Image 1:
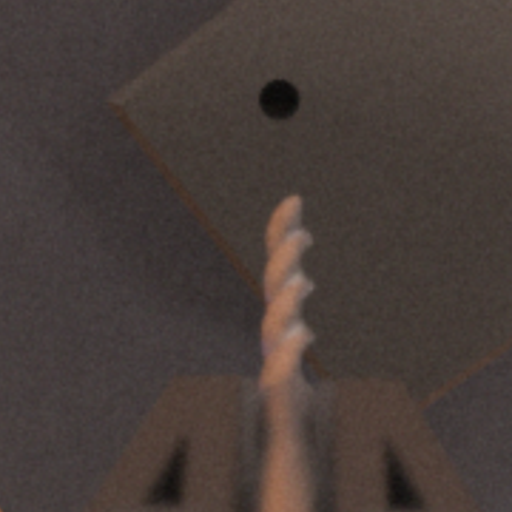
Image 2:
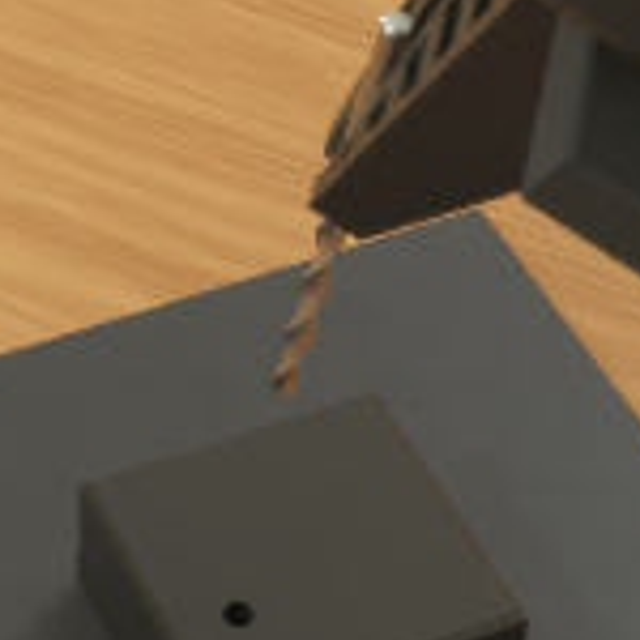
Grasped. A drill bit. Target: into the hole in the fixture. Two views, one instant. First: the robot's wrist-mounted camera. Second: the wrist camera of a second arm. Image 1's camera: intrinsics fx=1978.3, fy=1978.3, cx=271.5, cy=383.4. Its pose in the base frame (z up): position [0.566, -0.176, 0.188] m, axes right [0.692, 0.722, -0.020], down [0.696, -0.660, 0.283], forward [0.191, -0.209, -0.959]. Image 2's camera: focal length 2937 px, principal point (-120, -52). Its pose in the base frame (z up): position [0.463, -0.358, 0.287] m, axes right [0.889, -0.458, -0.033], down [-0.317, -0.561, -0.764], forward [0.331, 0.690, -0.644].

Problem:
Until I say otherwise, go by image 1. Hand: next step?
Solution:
Swing the drill bit's tail end 9° up in the image, pivoting on its leading end. Move the drill bit 0.0013 m left and 0.0024 m up in the image. Then guide it straight in.
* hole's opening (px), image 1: (279, 99)
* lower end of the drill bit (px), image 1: (290, 216)
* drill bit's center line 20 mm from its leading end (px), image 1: (287, 337)
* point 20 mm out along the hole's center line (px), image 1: (275, 139)
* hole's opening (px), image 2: (238, 614)
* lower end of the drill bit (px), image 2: (280, 388)
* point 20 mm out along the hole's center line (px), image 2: (247, 497)
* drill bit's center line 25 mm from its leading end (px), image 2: (334, 223)
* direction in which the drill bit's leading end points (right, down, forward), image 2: [-0.11, 0.73, 0.67]
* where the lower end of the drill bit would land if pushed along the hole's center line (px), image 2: (262, 609)
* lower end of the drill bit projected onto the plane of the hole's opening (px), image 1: (294, 128)
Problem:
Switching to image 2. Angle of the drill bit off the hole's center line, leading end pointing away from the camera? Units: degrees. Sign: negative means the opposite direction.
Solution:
1
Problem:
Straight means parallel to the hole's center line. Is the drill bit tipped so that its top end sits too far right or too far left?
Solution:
right
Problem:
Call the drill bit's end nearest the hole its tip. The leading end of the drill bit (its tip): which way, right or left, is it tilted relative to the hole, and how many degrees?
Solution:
Left, 9°
